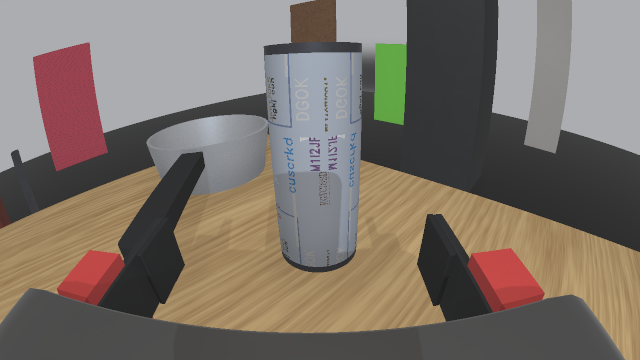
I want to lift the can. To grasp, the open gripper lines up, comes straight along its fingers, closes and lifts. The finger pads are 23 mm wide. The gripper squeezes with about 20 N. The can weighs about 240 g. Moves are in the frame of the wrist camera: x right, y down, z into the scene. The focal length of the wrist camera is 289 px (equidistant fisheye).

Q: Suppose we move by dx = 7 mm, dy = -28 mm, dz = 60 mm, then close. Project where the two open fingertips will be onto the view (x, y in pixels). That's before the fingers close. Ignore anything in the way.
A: (237, 172) and (398, 169)

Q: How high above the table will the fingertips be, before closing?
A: 66 mm

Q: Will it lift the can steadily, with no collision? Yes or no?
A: No

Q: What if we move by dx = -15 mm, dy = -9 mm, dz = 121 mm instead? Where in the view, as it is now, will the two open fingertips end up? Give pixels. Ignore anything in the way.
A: (232, 197) and (348, 195)

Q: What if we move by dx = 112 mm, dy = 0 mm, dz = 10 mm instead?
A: (461, 236) and (591, 219)

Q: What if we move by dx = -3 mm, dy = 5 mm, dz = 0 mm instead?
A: (172, 254) and (413, 253)

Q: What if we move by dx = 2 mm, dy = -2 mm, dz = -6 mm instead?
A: (175, 240) and (433, 238)
